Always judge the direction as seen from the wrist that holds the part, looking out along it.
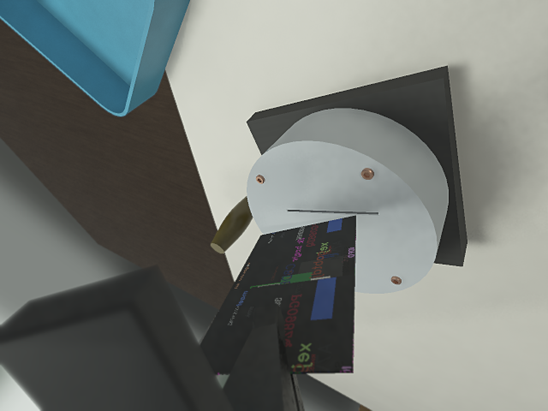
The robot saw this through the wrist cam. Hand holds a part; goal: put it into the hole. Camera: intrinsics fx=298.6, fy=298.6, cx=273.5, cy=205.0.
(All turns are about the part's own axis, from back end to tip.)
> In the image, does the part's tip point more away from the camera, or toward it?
Away
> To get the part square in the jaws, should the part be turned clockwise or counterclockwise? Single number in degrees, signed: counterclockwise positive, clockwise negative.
-3.2
